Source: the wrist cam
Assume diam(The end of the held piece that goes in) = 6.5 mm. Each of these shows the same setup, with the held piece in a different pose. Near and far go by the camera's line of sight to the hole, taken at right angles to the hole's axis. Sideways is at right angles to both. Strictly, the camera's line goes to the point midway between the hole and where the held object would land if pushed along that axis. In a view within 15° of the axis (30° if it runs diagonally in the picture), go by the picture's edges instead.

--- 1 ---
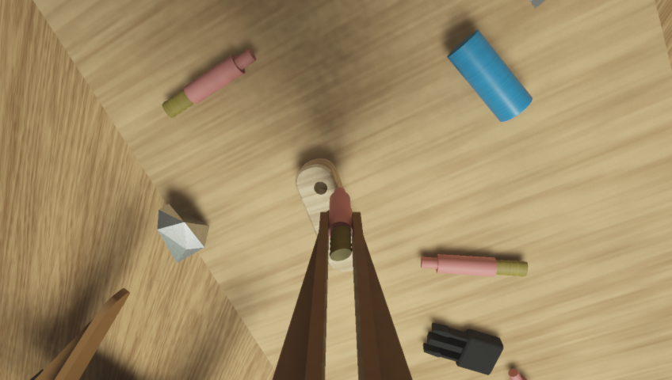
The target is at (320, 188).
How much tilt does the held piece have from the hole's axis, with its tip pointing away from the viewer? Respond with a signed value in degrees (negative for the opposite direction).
-3

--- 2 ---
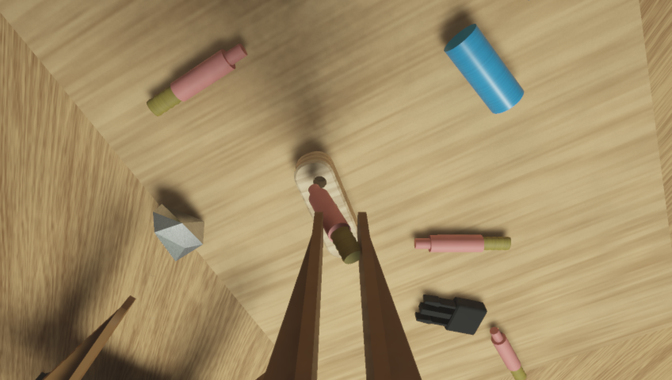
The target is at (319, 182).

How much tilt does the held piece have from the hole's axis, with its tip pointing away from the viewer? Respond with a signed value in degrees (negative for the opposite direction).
-1
